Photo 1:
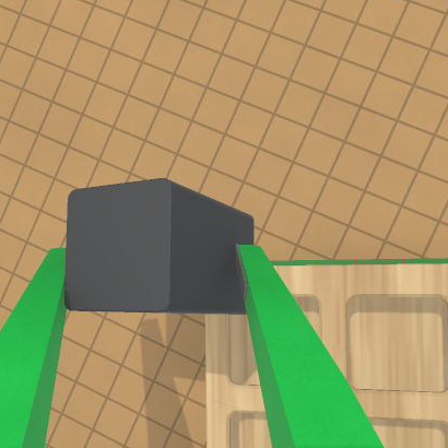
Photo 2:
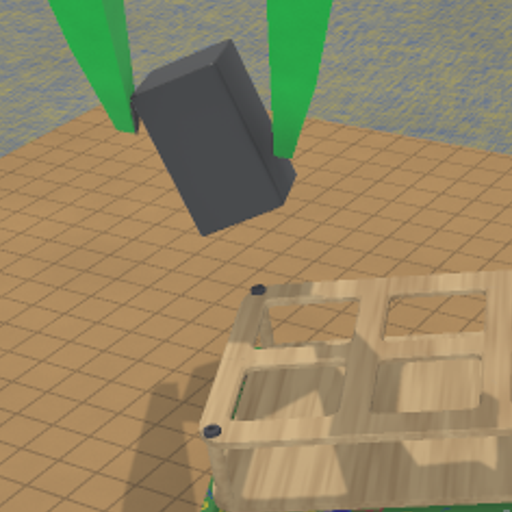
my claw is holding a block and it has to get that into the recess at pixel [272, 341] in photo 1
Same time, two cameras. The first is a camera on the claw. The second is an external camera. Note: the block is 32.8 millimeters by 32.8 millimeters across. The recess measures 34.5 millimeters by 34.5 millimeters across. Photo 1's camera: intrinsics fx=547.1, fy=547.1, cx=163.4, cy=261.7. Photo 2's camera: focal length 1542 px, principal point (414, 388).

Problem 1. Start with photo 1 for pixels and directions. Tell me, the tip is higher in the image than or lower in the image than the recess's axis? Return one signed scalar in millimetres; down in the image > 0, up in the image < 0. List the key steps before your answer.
Tip at (208, 265), recess at (272, 341)
Gap along the axis ≈ 31.9 mm
Pushed straight in, it lands at (221, 266)
Its miss has a component of 74.3 px up in the image
Scale that way ≈ 2.57 px/mm
Offset = 74.3 / 2.57 = 28.9 mm
Final answer: -28.9

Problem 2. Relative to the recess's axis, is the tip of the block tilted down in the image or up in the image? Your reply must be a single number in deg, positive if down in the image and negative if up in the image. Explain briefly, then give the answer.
Tip at (208, 265)
50 mm back along its center line: (123, 248)
If it were straight, that would be at (178, 261)
The difference has a component of 13.5 px up in the image
At about 3.92 px/mm, that's 13.5 / 3.92 = 3.4 mm
Its rear end leans asin(3.4 / 50) = 4° that way, so its tip points down in the image
Final answer: 4

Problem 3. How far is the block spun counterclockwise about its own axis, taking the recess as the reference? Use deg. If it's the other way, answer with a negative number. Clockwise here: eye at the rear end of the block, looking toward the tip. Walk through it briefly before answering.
Across its tip, its midline runs from (208, 312) to (209, 218)
Matched to the recess, that would run from (208, 312) to (209, 218)
So it's rolled about 0°
Final answer: 0

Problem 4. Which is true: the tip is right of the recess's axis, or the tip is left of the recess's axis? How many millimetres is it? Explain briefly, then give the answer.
Tip at (208, 265), recess at (272, 341)
Gap along the axis ≈ 31.9 mm
Pushed straight in, it lands at (221, 266)
Its miss has a component of 51.2 px left
Scale that way ≈ 2.58 px/mm
Offset = 51.2 / 2.58 = 19.8 mm
Final answer: 19.8 mm left
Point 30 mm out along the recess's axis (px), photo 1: (269, 352)
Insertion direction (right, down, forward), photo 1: [0.23, 0.03, 0.97]
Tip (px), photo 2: (250, 205)
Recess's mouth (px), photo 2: (306, 320)
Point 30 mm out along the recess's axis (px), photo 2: (294, 243)
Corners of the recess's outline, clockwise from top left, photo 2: (265, 299), (360, 294), (350, 342), (250, 348)
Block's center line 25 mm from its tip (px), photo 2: (219, 142)
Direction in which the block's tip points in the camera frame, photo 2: [0.39, 0.83, 0.40]
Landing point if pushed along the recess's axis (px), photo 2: (264, 284)

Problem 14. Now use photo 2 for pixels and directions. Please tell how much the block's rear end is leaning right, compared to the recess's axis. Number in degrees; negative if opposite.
-16

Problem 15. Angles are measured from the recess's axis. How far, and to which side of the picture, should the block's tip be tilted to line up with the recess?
16° to the left
